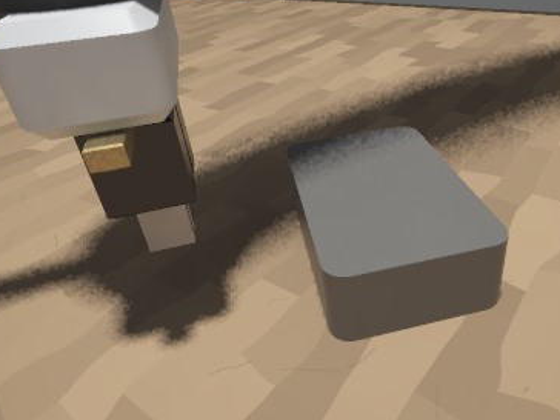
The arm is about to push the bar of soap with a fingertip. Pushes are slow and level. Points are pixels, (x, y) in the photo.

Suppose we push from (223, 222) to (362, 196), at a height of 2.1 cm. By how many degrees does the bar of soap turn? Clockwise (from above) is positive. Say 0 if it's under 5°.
0
